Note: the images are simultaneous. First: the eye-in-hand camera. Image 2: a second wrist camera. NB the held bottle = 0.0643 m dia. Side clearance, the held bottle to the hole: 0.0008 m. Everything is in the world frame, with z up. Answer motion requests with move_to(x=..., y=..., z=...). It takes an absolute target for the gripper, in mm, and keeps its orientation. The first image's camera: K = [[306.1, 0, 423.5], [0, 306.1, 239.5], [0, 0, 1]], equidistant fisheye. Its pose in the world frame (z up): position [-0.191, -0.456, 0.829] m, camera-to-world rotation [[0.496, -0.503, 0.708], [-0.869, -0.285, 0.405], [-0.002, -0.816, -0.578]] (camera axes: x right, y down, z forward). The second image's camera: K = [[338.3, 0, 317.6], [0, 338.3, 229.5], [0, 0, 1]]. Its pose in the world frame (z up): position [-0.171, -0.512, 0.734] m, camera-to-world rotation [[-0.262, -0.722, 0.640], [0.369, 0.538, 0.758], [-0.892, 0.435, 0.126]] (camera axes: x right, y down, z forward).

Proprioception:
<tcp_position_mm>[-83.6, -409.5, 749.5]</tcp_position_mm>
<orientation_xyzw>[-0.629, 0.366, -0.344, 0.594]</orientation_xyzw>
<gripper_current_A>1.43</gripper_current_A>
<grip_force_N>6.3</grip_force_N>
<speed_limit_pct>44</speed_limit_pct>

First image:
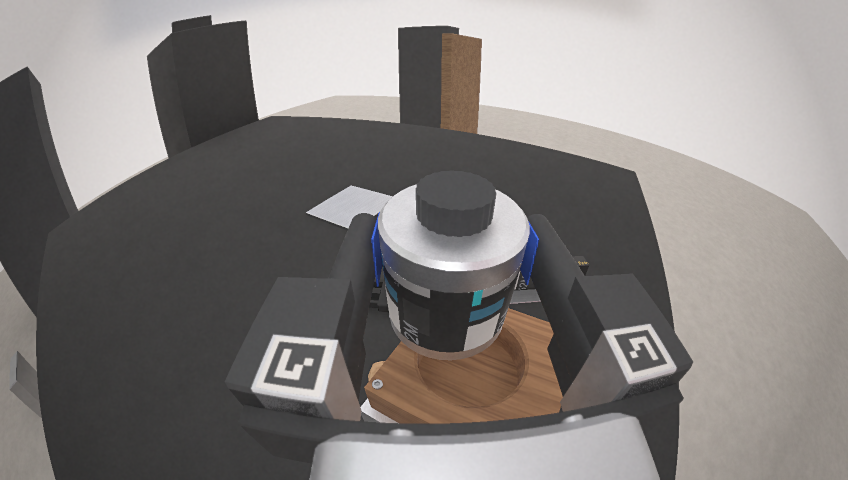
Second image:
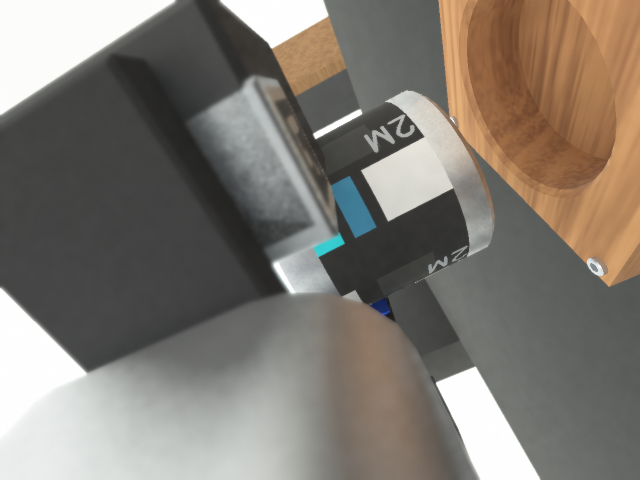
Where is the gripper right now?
[-83.6, -409.5, 749.5]
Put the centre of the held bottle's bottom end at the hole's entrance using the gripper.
move_to(x=-87.7, y=-430.1, z=724.4)
